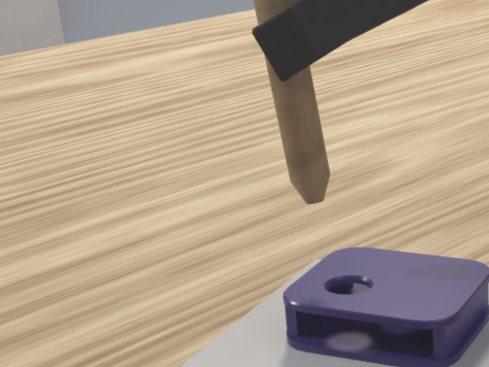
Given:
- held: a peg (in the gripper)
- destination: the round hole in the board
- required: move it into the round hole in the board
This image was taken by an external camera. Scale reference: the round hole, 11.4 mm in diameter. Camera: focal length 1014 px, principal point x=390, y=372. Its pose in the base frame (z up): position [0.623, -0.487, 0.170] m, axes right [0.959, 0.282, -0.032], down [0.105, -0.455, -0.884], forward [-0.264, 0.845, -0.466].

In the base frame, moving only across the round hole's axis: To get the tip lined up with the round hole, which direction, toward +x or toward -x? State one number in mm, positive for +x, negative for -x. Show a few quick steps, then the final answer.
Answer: Move to the right ≈ 7.3 mm, along [0.94, 0.35, 0.00]
Move away from the viewer ≈ -10.9 mm, along [-0.35, 0.94, 0.00]
x: 7.3 × 0.94 + -10.9 × -0.35 = 10.7 mm
So: +10.7

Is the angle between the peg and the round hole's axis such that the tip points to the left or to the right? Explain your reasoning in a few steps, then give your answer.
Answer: Tip at x=315, y=201
30 mm back along its center line: x=291, y=82
If it were straight, that would be at x=306, y=83
The difference has a component of 15.6 px to the left
At about 4.08 px/mm, that's 15.6 / 4.08 = 3.8 mm
Its tail end leans asin(3.8 / 30) = 7° that way, so its tip points to the right
So: right

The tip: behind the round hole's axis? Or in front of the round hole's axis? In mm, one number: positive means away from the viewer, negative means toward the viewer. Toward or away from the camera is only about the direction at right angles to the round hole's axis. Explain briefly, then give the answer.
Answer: Tip at x=315, y=201, round hole at x=348, y=284
Gap along the axis ≈ 19.0 mm
Pushed straight in, it lands at x=319, y=270
Its miss has a component of 15.9 px away from the viewer
Scale that way ≈ 1.45 px/mm
Offset = 15.9 / 1.45 = 11.0 mm
So: +11.0

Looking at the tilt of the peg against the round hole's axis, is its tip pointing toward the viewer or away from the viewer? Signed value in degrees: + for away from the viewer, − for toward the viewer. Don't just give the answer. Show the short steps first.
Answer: If it were straight, the peg would be seen about 72° from end-on
It's seen about 80° from end-on
Its tail end leans 80 - 72 = 8° away from the viewer, so its tip points toward the viewer
So: -8

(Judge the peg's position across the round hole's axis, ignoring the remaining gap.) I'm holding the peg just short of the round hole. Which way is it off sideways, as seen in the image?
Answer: Left.

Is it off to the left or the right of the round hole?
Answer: left

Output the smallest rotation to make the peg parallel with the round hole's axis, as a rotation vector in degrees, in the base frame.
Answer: [4, 9, 0]

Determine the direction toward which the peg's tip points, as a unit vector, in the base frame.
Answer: [0.16, -0.07, -0.98]

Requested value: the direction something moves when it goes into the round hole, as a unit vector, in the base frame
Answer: [0.00, 0.00, -1.00]
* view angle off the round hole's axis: 67°
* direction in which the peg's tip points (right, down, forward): [0.17, 0.92, 0.35]
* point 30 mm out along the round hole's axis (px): x=342, y=170
